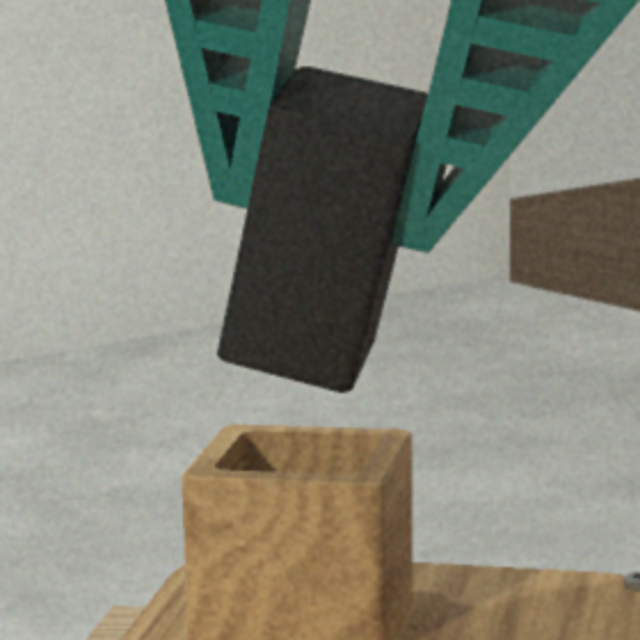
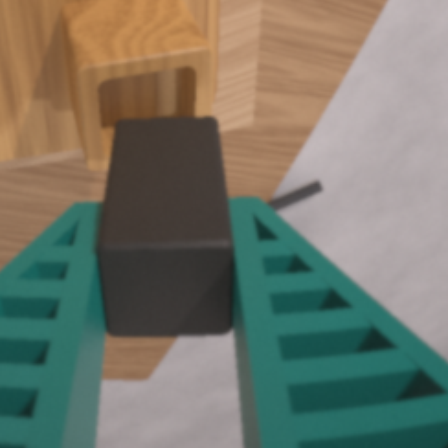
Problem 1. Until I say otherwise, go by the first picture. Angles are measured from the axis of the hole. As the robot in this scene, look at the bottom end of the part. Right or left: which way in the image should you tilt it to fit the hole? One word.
right
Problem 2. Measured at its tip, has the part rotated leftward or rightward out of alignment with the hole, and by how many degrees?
Leftward, 13°
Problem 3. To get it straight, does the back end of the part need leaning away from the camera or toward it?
Away from the camera
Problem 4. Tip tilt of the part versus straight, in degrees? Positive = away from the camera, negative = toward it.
+14°
